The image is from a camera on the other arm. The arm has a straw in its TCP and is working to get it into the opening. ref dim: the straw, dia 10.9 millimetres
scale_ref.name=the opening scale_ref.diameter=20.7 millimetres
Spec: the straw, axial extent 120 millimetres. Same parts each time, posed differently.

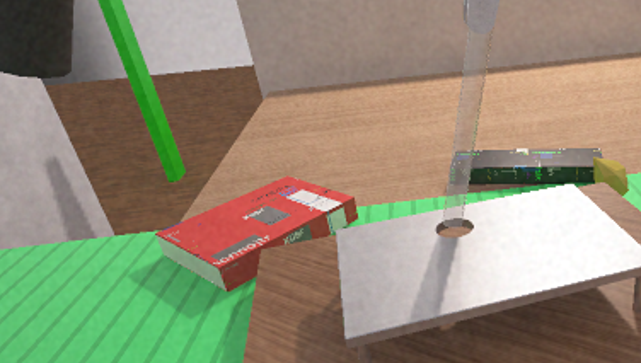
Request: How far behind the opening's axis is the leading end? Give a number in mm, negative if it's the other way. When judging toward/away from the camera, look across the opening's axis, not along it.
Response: 3
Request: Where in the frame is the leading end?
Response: (452, 223)

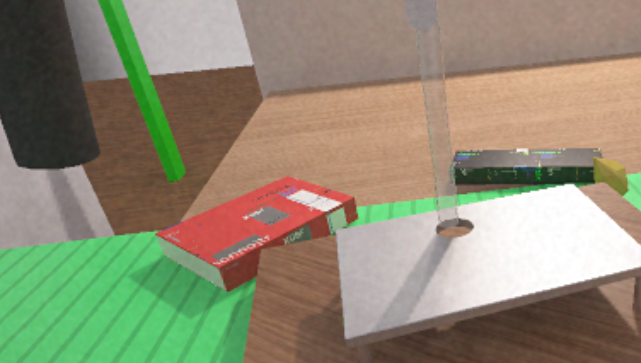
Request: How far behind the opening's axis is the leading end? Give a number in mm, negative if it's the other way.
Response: 1
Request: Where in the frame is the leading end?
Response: (448, 222)

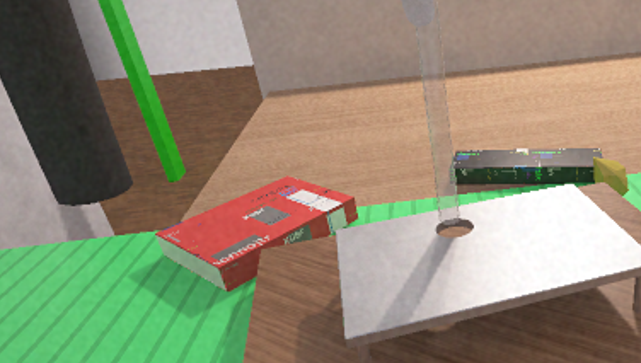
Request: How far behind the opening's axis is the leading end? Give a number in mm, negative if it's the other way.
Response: 0
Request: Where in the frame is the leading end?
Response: (449, 219)

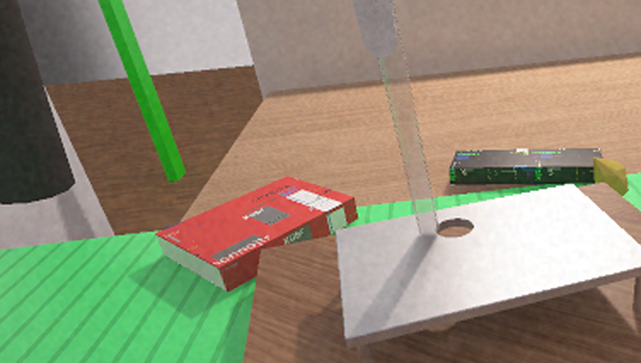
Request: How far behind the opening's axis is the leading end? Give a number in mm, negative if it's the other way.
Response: -2
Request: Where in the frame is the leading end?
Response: (428, 228)

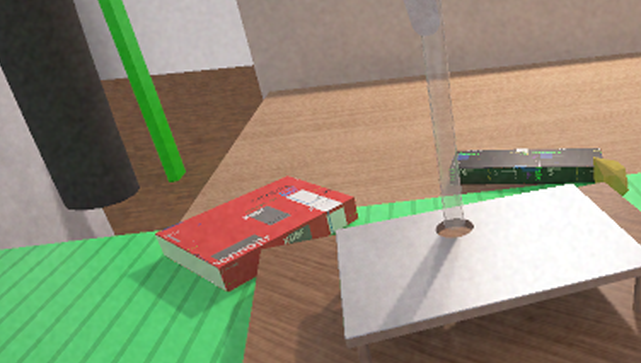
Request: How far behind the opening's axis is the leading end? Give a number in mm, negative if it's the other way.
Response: 2
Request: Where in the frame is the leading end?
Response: (454, 224)

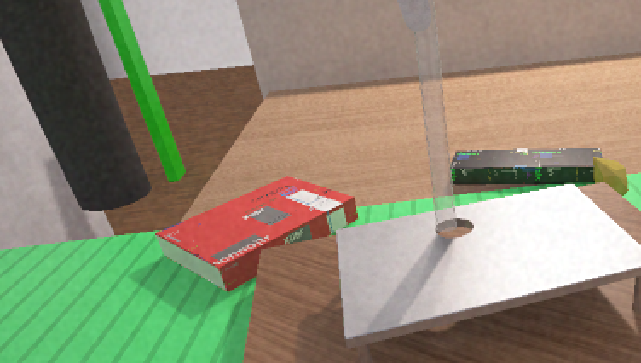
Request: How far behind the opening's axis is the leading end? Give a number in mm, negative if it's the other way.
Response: -5
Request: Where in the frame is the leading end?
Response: (446, 228)
